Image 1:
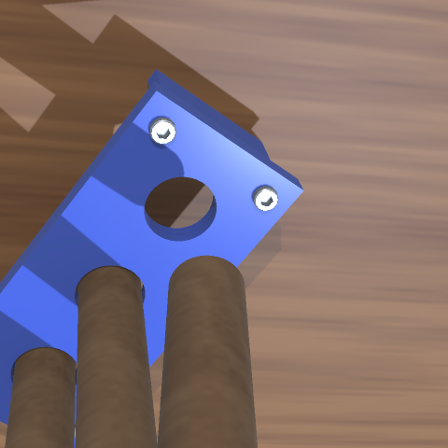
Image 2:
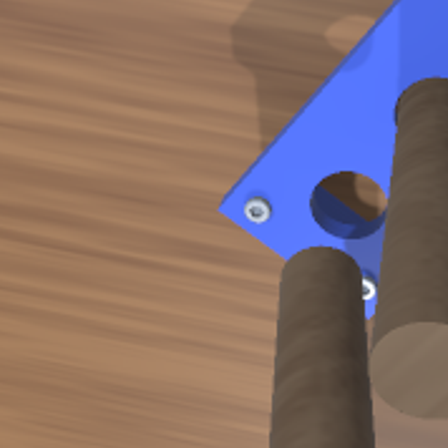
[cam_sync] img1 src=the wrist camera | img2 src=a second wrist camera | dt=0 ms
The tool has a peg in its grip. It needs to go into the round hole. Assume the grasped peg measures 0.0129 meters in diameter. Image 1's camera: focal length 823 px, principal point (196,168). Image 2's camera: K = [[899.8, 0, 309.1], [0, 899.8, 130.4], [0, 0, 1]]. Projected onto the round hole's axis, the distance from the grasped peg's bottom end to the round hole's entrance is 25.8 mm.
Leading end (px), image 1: (206,288)
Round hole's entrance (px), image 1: (180,209)
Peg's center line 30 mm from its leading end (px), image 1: (207,412)
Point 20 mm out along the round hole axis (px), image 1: (192,264)
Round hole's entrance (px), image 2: (348,206)
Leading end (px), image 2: (321,280)
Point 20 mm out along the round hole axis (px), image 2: (336,267)
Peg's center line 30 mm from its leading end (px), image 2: (322,419)
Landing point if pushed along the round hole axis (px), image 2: (339,199)
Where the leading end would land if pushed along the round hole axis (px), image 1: (189,214)

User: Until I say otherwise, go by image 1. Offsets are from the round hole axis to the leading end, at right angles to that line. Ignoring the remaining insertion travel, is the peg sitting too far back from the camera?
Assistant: Yes.

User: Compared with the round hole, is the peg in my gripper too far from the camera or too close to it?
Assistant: It's too far from the camera.

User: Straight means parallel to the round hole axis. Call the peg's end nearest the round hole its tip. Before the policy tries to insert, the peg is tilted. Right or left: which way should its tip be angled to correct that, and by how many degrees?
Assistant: Left, 7 degrees

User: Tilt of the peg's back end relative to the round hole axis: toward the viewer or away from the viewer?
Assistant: Toward

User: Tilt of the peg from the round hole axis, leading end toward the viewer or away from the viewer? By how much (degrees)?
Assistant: Away, 2°

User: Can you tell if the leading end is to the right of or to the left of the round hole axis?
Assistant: Right

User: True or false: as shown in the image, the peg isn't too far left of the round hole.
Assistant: True

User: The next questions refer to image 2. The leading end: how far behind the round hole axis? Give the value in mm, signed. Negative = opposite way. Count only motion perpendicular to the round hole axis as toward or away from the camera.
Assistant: -0.9

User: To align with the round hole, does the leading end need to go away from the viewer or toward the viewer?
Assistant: Away
